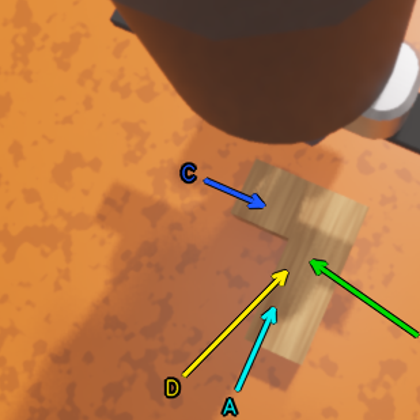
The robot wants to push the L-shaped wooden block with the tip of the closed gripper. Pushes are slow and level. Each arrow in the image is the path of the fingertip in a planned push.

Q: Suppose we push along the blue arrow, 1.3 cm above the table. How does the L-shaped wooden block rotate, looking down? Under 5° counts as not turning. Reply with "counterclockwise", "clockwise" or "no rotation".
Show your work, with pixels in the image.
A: The push goes from [206, 180] to [262, 205].
In the image, it goes mostly right.
The center of mass is at [299, 252].
The push's line passes above the center of mass.
Pushing right, above the center of mass, turns it clockwise.
Answer: clockwise
